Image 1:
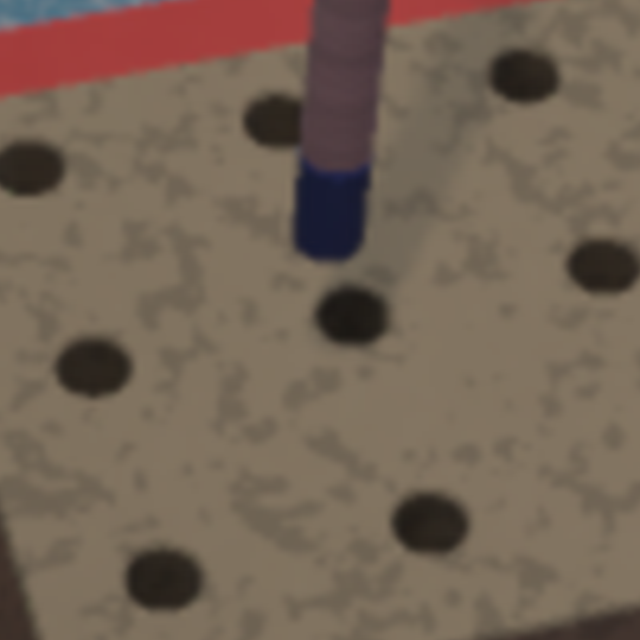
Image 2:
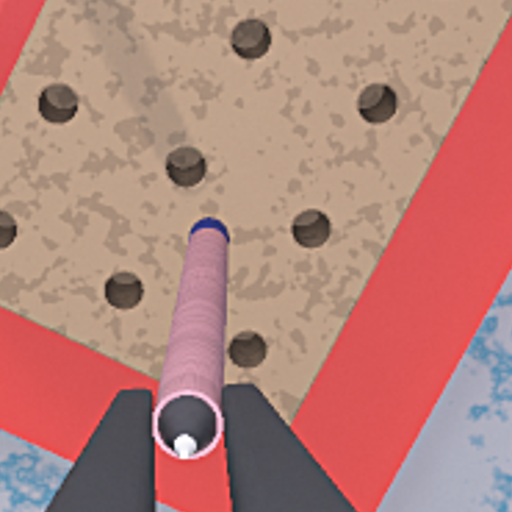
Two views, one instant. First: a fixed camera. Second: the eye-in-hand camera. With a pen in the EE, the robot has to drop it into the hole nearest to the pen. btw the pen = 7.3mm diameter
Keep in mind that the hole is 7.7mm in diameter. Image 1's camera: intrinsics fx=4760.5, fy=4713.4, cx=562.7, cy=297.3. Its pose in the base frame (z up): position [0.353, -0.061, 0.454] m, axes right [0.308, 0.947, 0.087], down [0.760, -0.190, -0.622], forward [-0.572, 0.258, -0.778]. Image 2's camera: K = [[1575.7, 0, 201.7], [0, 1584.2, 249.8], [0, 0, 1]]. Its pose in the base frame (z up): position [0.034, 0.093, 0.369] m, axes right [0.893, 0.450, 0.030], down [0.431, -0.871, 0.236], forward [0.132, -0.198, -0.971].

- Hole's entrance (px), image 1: (352, 314)
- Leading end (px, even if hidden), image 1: (326, 244)
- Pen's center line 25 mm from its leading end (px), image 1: (345, 62)
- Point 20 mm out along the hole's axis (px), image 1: (362, 192)
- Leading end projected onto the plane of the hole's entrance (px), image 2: (205, 211)
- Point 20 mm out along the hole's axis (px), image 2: (188, 188)
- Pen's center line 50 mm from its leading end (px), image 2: (203, 286)

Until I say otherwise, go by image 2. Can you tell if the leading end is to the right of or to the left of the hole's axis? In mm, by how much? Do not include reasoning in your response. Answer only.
Right, 4 mm

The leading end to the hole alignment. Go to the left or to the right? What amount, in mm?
Left, 4 mm
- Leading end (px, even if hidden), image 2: (209, 236)
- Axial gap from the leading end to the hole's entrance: 22 mm
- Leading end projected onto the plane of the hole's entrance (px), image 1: (316, 377)
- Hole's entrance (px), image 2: (186, 168)

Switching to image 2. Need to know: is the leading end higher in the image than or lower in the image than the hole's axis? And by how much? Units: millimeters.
Lower, 8 mm

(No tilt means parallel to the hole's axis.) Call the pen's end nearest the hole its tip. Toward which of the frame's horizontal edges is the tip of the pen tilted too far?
Toward the bottom edge

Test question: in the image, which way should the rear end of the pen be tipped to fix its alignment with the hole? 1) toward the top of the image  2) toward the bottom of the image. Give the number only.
2

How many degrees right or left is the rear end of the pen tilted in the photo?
3° left.

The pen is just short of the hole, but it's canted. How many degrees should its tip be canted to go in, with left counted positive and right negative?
+3°
